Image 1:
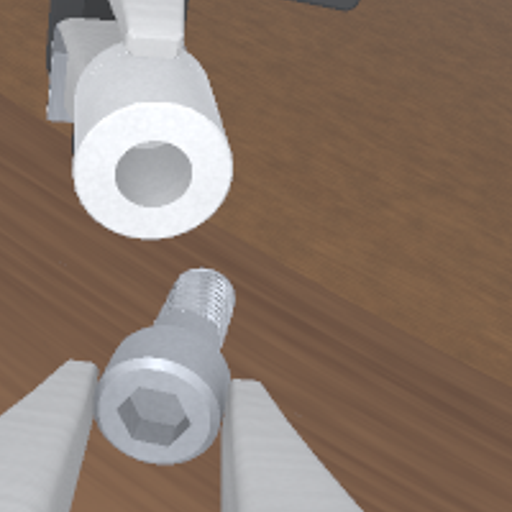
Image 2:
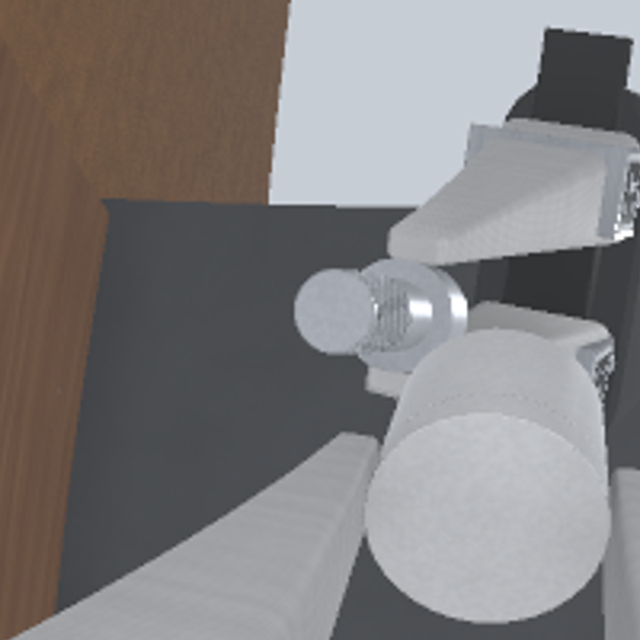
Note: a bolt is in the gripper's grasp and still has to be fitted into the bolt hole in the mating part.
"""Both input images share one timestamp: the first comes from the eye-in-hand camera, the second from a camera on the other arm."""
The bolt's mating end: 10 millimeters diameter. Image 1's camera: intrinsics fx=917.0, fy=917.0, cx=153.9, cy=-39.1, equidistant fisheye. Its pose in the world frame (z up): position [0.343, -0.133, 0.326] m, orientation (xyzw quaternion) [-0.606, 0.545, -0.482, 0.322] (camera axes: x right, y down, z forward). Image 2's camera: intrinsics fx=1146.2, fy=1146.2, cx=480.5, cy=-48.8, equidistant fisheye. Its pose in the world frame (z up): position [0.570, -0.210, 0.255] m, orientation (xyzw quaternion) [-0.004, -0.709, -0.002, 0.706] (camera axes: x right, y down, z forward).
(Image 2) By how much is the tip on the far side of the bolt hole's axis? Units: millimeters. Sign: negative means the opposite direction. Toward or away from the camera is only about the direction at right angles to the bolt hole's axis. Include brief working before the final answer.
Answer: Image 2: tip at (333, 311), bolt hole at (500, 421)
Image 1: tip at (203, 295), bolt hole at (153, 174)
Let g be the gap along the axis, d the offset away from image 2's camera, and s the offset to the right in image 2
s ≈ -21.6 mm
In image 2 it looks 9.7 mm out along the axis: 0.41 g - 0.89 d - 0.18 s = 9.7
In image 1 it looks 19.6 mm out along the axis: 0.51 g - 0.03 d - 0.86 s = 19.6
Solving: g = 1.7 mm, d = -5.8 mm
So: -5.8
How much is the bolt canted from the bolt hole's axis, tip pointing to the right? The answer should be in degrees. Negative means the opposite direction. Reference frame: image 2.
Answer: -14
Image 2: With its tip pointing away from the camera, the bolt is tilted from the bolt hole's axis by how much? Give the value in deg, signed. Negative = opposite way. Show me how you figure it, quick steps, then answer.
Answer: Tip at (333, 311)
30 mm back along its center line: (405, 315)
If it were straight, that would be at (375, 243)
The difference has a component of 54.6 px further from the camera
At about 6.85 px/mm, that's 54.6 / 6.85 = 8.0 mm
Its tail end leans asin(8.0 / 30) = 15° that way, so its tip points nearer to the camera
So: -15
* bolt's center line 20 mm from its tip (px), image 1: (178, 357)
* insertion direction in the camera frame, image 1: [-0.07, -0.29, 0.95]
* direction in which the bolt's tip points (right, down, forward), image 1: [0.22, -0.08, 0.97]
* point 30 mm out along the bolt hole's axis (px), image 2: (512, 333)
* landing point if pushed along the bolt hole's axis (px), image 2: (330, 316)
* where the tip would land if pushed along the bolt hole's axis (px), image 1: (202, 289)
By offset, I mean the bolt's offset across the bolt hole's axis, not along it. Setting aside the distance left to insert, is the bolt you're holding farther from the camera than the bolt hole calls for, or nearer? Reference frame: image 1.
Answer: Farther
